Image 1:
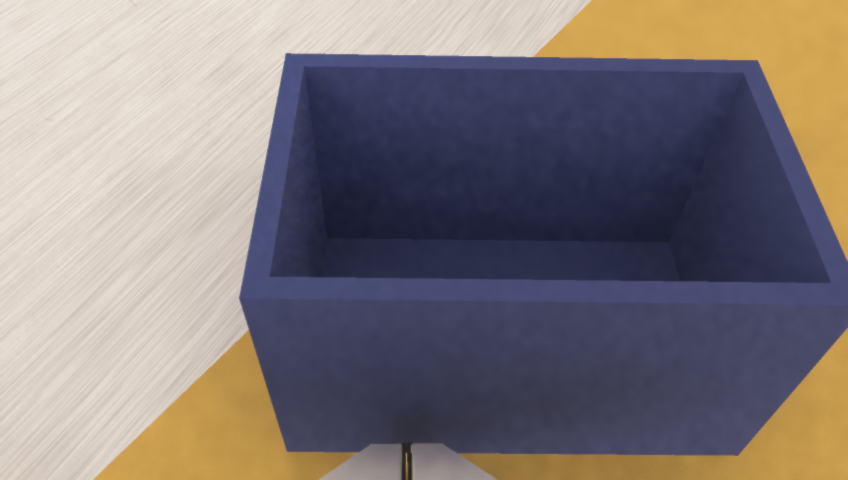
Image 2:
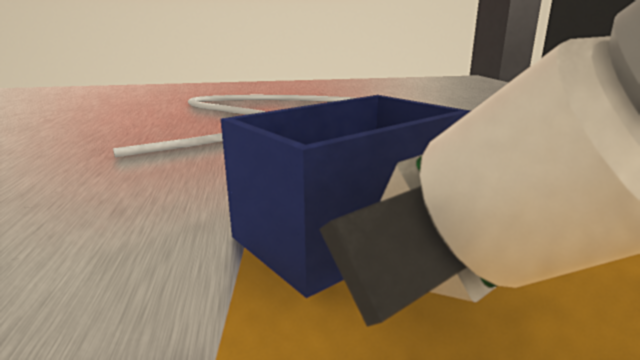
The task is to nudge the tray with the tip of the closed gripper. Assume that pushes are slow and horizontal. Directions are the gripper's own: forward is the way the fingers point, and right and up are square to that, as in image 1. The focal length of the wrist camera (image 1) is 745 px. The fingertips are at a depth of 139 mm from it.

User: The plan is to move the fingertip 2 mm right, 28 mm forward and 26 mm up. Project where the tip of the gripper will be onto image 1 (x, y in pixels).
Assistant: (417, 306)

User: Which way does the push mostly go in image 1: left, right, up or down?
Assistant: up

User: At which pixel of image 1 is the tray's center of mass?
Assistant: (515, 272)

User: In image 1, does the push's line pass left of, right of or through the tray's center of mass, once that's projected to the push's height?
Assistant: Left of it

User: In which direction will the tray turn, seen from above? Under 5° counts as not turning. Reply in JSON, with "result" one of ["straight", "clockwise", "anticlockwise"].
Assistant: {"result": "clockwise"}
